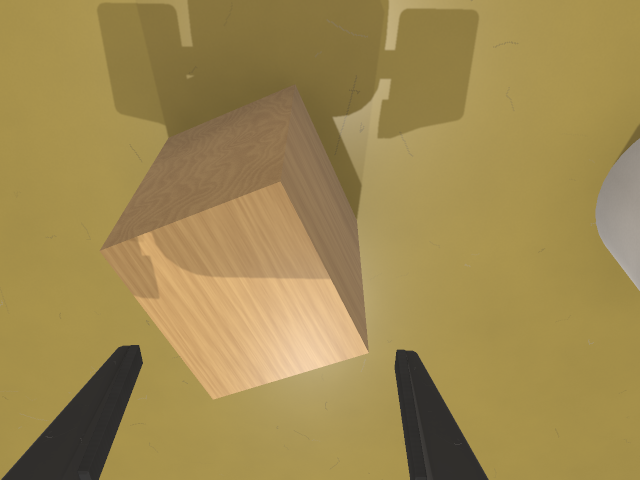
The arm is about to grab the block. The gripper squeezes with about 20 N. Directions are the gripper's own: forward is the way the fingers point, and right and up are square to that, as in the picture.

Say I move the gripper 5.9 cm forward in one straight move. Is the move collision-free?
No

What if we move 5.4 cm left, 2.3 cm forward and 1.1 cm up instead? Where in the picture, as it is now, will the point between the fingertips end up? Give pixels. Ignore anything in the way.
(91, 268)

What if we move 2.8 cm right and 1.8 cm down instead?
(366, 403)

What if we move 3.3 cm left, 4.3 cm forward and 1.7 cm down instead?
(188, 302)

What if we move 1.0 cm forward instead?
(271, 329)
